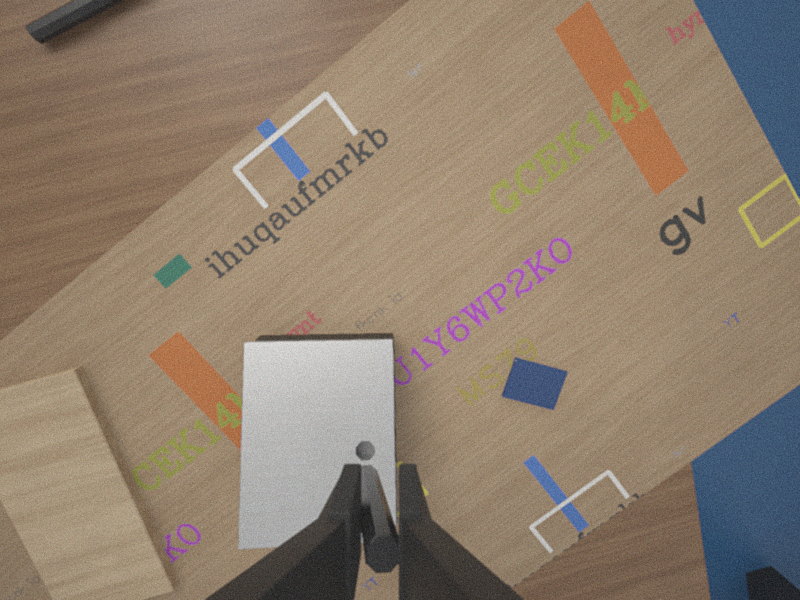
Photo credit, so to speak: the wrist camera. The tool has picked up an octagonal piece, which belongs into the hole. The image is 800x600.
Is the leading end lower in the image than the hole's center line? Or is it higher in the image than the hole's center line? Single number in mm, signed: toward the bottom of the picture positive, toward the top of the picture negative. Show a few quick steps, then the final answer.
Leading end at (366, 475), hole at (365, 450)
Gap along the axis ≈ 44.5 mm
Pushed straight in, it lands at (368, 446)
Its miss has a component of 4.5 px toward the top of the picture
Scale that way ≈ 2.33 px/mm
Offset = 4.5 / 2.33 = 1.9 mm
Final answer: -1.9
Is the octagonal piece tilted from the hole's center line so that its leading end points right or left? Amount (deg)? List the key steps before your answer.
Leading end at (366, 475)
50 mm back along its center line: (380, 541)
If it were straight, that would be at (361, 545)
The difference has a component of 18.9 px right
At about 4.62 px/mm, that's 18.9 / 4.62 = 4.1 mm
Its tail end leans asin(4.1 / 50) = 5° that way, so its leading end points left
Final answer: left, 5 degrees
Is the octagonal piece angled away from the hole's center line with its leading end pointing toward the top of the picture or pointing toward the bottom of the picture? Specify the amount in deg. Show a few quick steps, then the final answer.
Leading end at (366, 475)
50 mm back along its center line: (380, 541)
If it were straight, that would be at (361, 545)
The difference has a component of 2.5 px toward the top of the picture
At about 4.94 px/mm, that's 2.5 / 4.94 = 0.5 mm
Its tail end leans asin(0.5 / 50) = 1° that way, so its leading end points toward the bottom of the picture
Final answer: down, 1 degree
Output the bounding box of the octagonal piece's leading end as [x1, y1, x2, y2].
[355, 464, 377, 487]
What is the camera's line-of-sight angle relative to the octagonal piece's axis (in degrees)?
16 degrees
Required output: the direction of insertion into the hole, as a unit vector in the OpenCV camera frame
[-0.06, 0.13, 0.99]
